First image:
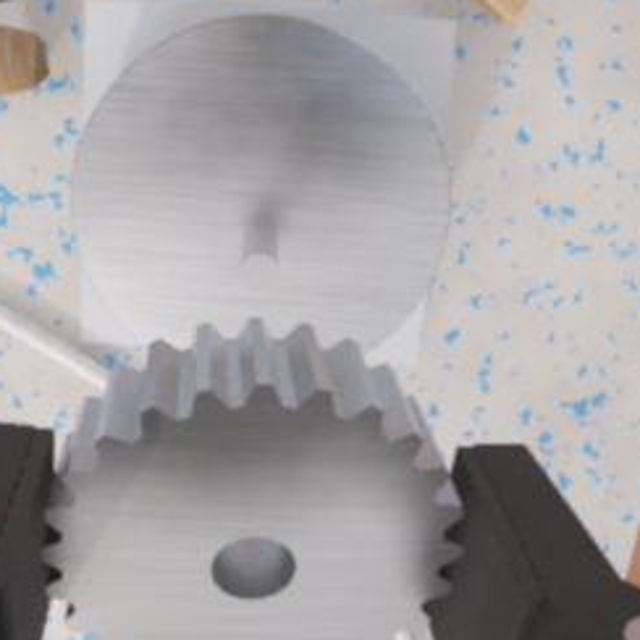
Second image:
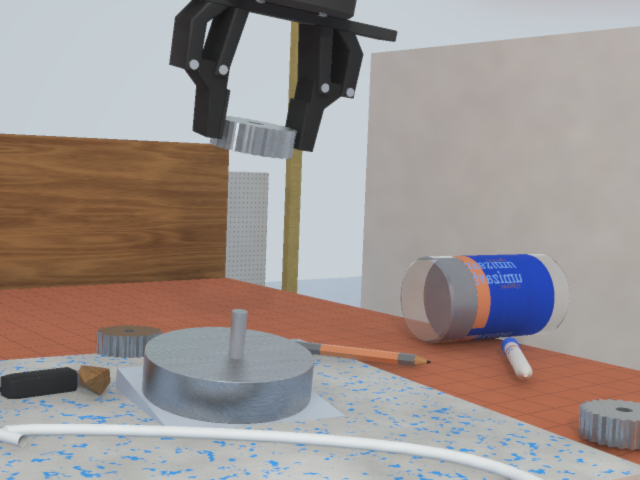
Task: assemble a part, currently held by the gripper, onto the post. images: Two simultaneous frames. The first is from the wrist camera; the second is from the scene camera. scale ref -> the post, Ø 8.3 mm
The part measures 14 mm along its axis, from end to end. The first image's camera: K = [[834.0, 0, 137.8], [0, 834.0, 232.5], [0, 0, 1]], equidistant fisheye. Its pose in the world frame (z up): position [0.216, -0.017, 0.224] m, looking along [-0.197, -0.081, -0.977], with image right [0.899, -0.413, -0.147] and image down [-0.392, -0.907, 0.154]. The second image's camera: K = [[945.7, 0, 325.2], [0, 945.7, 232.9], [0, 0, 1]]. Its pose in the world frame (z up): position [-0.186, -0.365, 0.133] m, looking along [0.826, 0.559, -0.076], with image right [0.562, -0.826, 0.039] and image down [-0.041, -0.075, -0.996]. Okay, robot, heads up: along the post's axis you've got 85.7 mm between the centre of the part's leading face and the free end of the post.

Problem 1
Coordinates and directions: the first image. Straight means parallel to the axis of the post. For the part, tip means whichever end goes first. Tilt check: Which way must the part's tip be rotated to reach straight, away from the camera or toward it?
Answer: The tip must be rotated 2.1° away from the camera.
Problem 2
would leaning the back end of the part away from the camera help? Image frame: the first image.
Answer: no
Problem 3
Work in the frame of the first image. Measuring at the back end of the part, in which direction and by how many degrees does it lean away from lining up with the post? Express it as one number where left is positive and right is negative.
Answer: -4.7°
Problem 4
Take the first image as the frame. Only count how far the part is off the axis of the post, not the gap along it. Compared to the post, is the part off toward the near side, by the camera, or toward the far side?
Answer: Toward the near side, 3.4 mm.
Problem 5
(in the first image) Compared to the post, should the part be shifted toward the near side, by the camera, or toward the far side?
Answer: Toward the far side, 3.4 mm.
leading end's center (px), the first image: (247, 488)
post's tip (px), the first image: (259, 272)
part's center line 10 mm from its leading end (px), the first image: (251, 543)
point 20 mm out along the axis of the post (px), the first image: (257, 307)
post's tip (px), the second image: (239, 311)
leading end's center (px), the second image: (250, 150)
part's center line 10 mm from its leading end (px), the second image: (254, 131)
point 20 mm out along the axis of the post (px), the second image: (242, 274)
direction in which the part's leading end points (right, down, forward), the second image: [-0.19, 0.97, 0.18]
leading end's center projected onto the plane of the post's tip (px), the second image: (237, 309)
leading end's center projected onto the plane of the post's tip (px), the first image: (260, 257)
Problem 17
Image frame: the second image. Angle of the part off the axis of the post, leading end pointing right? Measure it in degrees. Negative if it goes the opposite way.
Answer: -5.2
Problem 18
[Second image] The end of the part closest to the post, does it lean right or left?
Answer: It leans left.
